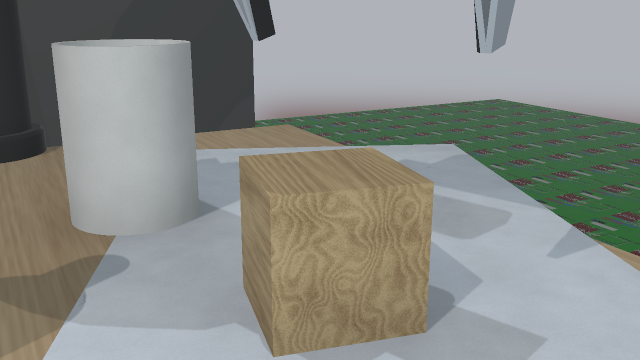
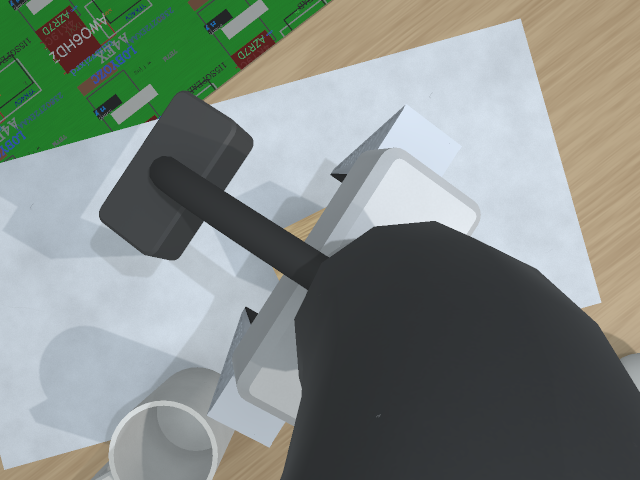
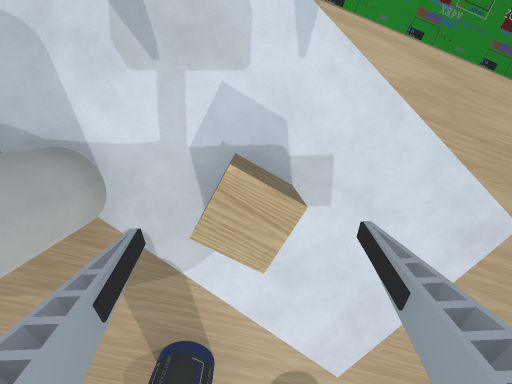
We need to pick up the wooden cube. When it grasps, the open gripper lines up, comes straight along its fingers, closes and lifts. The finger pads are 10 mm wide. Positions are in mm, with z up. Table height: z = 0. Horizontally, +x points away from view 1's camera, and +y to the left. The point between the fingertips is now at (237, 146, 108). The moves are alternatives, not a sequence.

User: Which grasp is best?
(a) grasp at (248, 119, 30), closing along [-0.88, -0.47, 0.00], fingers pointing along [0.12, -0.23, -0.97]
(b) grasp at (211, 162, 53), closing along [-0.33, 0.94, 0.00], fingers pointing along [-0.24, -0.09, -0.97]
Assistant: (b)

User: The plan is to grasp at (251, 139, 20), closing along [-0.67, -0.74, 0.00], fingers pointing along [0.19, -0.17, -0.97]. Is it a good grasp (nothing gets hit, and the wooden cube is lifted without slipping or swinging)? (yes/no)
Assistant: no

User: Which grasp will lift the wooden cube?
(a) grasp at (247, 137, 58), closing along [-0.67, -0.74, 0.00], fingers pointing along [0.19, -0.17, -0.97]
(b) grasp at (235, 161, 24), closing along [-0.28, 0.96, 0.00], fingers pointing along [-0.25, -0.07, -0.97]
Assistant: (b)

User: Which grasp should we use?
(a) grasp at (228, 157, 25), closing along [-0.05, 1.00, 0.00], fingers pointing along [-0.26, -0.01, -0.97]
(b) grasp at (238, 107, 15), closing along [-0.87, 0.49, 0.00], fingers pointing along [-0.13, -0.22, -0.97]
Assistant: (a)

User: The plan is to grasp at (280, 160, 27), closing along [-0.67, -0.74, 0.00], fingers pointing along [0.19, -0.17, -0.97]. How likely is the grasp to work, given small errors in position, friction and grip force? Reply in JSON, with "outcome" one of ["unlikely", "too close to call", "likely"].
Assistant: {"outcome": "unlikely"}

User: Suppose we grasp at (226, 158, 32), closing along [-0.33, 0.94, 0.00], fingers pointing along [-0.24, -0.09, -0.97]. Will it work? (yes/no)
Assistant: yes

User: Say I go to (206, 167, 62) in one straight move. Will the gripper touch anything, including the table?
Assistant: No

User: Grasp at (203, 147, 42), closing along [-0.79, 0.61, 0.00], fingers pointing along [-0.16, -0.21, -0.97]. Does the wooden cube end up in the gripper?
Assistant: No

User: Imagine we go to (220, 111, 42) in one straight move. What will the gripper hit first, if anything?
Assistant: The wooden cube

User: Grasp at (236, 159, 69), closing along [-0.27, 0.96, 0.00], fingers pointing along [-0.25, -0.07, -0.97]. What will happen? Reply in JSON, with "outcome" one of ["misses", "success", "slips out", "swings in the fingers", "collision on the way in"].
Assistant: {"outcome": "misses"}
